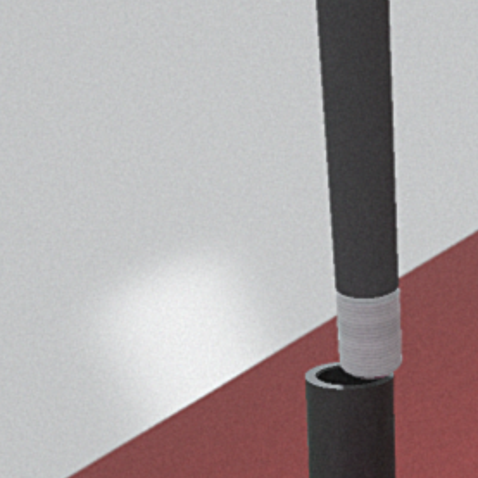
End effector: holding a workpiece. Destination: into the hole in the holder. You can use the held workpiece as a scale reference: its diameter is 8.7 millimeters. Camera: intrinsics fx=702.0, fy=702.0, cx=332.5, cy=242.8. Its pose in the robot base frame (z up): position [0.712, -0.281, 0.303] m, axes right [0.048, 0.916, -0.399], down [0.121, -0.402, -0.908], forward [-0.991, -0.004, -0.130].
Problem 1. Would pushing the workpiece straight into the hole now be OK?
No. Swing the workpiece's tail end 13° away from the camera, pivoting on its leading end. Shift the workpiece 3.1 mm left and 0.6 mm away from the camera. Then push it straight in.

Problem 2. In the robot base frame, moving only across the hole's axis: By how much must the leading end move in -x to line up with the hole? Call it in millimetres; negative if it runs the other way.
0.9

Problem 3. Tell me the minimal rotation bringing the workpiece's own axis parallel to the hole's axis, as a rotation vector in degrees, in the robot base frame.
[-3, -12, 5]

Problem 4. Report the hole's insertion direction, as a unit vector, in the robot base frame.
[0.00, -0.37, -0.93]

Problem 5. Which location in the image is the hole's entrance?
x=349, y=374

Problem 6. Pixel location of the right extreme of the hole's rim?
x=381, y=373

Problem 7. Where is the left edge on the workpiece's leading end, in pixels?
x=347, y=368

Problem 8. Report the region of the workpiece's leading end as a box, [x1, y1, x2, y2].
[347, 355, 394, 379]

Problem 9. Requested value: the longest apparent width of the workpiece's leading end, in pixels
47 px

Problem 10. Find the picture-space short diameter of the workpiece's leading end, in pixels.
24 px

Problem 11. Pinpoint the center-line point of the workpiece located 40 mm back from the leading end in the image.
x=356, y=79

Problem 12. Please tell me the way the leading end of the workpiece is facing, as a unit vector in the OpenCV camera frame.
[0.06, 0.94, 0.34]

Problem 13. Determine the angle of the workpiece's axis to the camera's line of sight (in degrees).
60°

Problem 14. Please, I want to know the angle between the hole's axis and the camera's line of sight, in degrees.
72°

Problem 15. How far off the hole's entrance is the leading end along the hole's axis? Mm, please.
1.2 mm

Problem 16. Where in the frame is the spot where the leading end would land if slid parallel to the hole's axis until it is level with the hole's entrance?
x=371, y=375
